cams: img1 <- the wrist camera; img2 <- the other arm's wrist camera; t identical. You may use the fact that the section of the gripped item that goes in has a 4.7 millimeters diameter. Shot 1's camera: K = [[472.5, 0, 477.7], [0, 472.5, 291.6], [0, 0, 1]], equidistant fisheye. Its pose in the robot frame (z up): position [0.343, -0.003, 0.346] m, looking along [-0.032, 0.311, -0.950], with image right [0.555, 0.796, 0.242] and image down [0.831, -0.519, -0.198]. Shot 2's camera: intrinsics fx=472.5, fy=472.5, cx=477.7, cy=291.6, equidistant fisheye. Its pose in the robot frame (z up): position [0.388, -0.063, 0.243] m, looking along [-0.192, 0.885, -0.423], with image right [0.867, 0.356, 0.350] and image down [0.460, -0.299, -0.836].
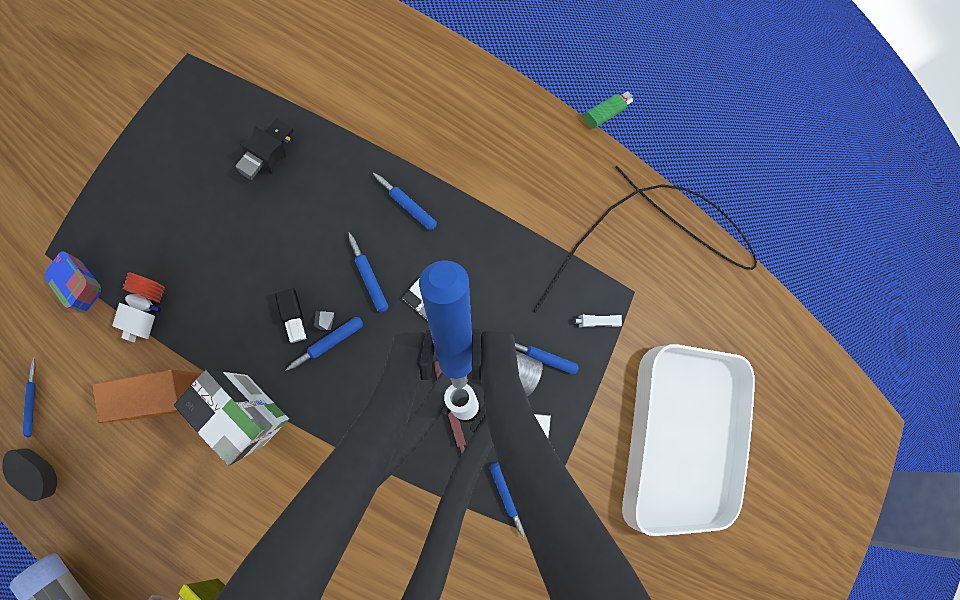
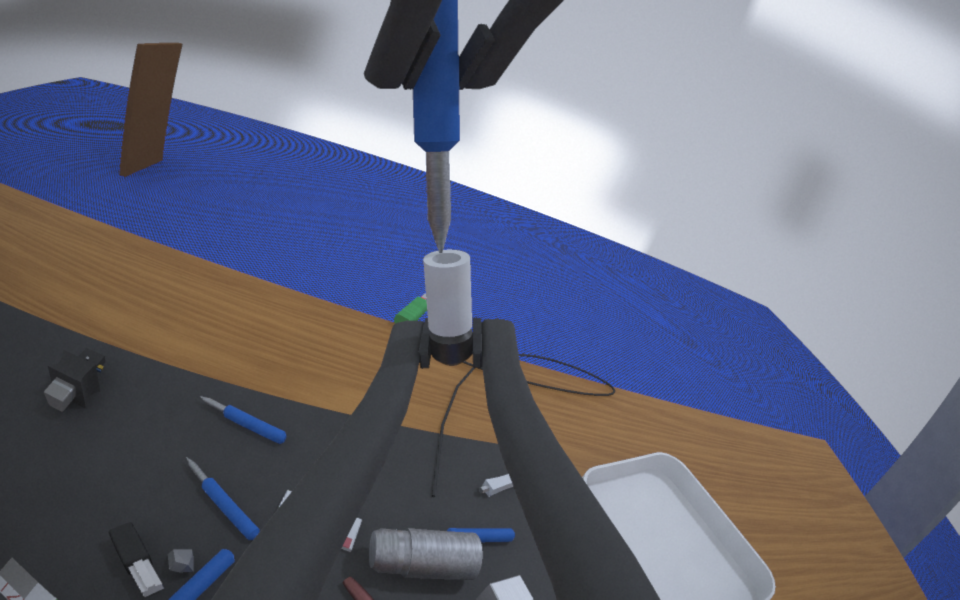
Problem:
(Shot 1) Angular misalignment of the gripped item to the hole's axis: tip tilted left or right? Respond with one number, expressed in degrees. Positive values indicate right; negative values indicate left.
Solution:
-3.5
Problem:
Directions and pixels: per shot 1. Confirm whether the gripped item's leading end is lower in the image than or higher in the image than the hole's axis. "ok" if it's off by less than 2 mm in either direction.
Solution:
higher
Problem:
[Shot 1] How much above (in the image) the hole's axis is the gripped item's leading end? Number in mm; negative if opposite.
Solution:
2.9
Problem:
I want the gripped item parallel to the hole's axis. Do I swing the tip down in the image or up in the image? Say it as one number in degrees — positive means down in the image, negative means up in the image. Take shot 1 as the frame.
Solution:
-4.8
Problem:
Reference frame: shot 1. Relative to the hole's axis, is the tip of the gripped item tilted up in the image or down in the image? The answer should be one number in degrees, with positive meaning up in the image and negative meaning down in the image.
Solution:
-4.8
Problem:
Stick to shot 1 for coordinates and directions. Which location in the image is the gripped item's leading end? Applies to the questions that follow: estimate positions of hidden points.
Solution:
(460, 387)
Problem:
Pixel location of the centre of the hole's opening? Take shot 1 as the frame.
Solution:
(459, 397)
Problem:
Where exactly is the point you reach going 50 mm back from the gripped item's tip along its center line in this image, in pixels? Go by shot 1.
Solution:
(449, 316)
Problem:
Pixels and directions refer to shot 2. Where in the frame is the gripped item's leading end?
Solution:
(440, 252)
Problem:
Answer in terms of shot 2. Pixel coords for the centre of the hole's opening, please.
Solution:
(446, 258)
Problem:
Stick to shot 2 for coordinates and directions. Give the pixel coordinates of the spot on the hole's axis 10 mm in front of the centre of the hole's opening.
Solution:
(444, 209)
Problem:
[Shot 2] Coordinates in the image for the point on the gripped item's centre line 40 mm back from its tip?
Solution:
(435, 52)
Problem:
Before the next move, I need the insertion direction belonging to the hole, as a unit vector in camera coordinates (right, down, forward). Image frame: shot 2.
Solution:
[0.02, 0.89, 0.45]
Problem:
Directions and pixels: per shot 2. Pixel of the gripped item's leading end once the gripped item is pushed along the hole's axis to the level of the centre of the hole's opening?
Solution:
(440, 253)
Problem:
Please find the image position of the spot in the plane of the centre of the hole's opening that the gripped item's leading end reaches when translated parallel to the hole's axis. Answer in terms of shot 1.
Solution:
(460, 387)
